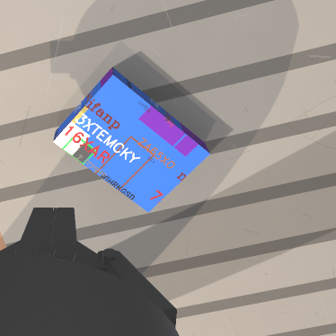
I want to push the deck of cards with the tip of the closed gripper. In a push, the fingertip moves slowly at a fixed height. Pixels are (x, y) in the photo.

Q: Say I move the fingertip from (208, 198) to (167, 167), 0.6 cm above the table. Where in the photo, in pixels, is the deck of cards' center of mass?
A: (131, 142)

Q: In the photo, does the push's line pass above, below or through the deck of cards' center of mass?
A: Through it

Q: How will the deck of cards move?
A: It slides along with almost no turn.
